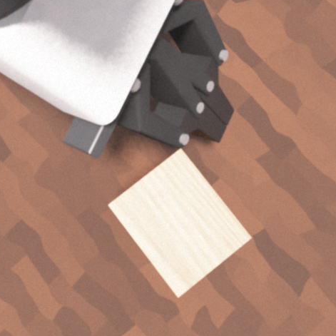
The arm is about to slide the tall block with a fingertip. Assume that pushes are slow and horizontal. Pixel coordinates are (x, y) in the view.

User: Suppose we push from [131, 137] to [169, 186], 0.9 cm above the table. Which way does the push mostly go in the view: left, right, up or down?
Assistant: down

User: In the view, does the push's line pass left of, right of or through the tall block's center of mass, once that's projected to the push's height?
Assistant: Right of it

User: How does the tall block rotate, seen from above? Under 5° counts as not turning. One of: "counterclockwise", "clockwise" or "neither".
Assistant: clockwise
